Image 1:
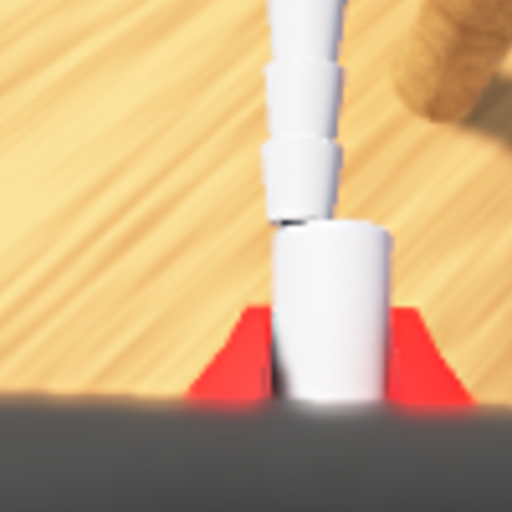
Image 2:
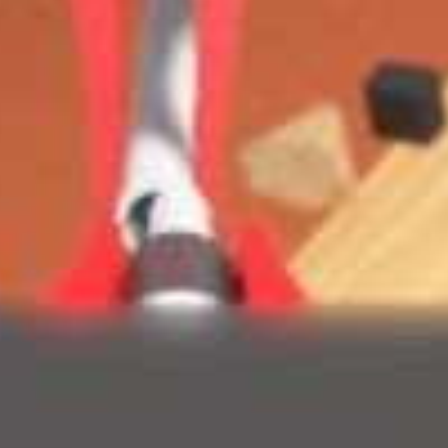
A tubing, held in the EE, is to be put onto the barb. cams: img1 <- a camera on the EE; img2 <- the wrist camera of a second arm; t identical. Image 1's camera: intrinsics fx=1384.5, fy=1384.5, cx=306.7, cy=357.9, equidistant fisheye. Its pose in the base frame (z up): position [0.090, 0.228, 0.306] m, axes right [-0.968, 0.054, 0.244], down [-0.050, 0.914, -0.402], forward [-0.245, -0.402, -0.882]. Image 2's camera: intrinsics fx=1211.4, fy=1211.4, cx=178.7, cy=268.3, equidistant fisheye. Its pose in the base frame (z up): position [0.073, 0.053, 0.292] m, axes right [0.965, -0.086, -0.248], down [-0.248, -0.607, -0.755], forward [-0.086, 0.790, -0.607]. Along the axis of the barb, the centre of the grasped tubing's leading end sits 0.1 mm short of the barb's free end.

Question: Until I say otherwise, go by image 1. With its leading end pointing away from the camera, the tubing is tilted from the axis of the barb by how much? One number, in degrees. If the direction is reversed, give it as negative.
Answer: 0
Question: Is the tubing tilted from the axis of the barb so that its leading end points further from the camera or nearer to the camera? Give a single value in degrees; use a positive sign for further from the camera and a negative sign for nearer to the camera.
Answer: 0
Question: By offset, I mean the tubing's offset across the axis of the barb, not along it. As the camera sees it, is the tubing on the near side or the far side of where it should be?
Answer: the far side
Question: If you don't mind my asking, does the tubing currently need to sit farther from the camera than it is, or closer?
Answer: closer
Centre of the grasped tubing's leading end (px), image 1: (334, 231)
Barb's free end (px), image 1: (300, 223)
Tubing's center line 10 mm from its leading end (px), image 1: (331, 349)
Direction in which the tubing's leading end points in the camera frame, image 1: [0.03, -1.00, 0.09]
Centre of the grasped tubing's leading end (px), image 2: (156, 221)
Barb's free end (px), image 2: (179, 204)
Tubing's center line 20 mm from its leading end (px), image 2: (158, 178)
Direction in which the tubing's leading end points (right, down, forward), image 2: [0.00, 0.33, -0.95]
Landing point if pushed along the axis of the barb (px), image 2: (156, 221)
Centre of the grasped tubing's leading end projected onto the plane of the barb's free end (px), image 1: (334, 229)
